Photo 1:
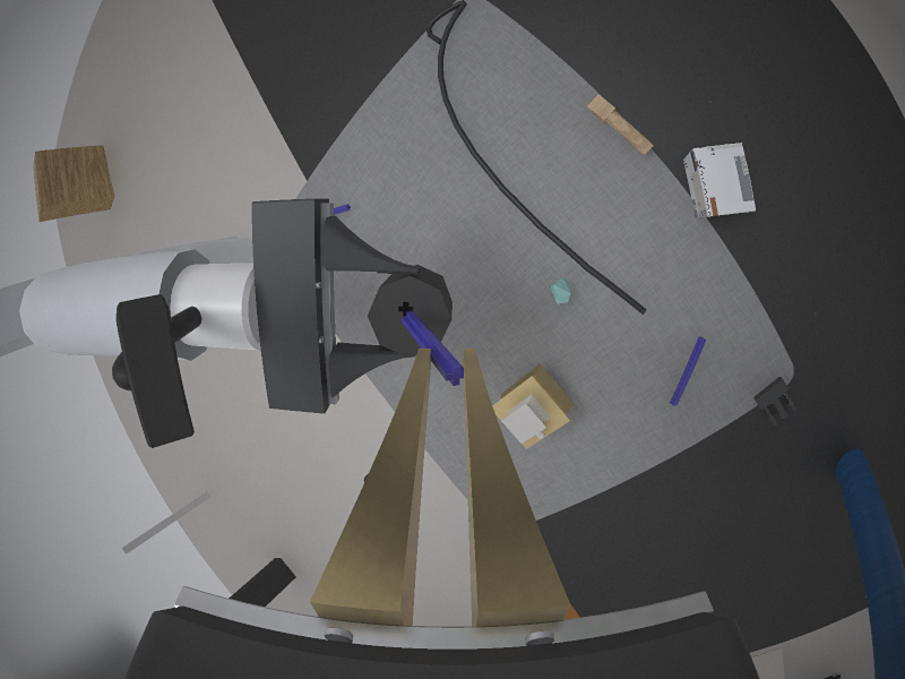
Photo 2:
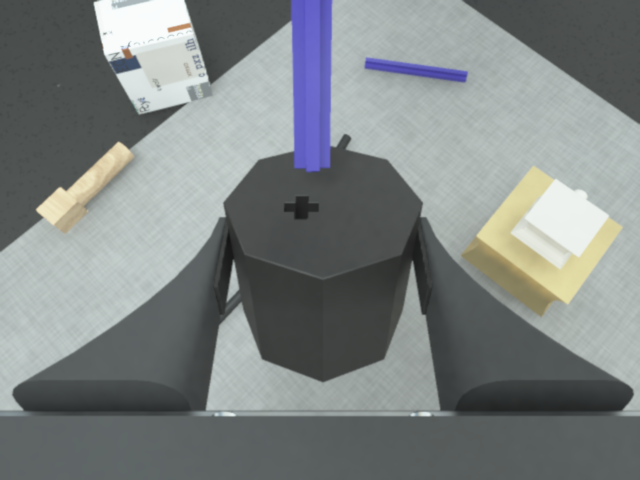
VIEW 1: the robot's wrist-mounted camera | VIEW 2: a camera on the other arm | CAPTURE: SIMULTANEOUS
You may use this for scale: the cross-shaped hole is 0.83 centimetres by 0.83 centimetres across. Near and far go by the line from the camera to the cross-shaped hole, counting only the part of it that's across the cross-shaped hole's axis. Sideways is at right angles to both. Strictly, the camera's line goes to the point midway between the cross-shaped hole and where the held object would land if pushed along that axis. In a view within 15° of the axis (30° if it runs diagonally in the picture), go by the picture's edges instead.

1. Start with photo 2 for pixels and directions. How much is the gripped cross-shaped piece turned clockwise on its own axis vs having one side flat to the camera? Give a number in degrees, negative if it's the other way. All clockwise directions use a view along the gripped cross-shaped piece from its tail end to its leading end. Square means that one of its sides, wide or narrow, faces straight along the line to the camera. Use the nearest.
-3
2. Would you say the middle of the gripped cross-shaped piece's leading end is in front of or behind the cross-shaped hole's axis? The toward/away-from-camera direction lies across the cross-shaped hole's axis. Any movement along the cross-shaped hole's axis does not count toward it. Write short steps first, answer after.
Photo 2: leading end at (311, 166), cross-shaped hole at (301, 207)
Photo 1: leading end at (409, 318), cross-shaped hole at (405, 309)
Let g be the gap along the axis, d the offset away from photo 2's camera, and s the offset to the right in photo 2
s ≈ 2.8 mm
In photo 2 it looks 9.3 mm out along the axis: 0.74 g + 0.67 d - 0.01 s = 9.3
In photo 1 it looks 4.0 mm across the axis (right is positive): 0.9 d + 0.44 s = 4.0
Solving: g = 9.8 mm, d = 3.1 mm
Answer: Behind
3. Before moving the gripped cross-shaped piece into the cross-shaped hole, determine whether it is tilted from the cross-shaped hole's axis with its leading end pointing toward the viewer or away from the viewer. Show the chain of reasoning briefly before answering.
If it were straight, the gripped cross-shaped piece would be seen about 53° from end-on
It's seen about 73° from end-on
Its tail end leans 73 - 53 = 20° away from the viewer, so its leading end points toward the viewer
Answer: Toward
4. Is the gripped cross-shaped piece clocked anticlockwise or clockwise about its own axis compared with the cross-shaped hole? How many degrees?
Anticlockwise, 4°
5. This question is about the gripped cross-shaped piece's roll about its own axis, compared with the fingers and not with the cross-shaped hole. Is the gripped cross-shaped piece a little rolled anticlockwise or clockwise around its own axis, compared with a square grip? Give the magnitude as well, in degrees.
Anticlockwise, 1°
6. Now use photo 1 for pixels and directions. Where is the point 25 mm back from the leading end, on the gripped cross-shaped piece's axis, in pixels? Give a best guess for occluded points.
(421, 333)
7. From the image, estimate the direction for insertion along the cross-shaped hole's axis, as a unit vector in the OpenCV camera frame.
[0.01, -0.33, 0.94]
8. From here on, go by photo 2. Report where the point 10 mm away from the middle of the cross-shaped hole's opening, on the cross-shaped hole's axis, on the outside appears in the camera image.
(300, 174)
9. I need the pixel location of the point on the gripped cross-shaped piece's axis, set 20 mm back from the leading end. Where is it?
(311, 76)
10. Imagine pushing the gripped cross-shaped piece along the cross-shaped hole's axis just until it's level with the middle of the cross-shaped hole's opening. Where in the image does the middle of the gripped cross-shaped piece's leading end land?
(312, 198)
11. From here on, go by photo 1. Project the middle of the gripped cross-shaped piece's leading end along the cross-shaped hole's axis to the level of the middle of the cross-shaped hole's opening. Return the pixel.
(411, 313)
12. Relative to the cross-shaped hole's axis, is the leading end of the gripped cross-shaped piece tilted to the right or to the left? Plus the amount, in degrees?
Left, 19°
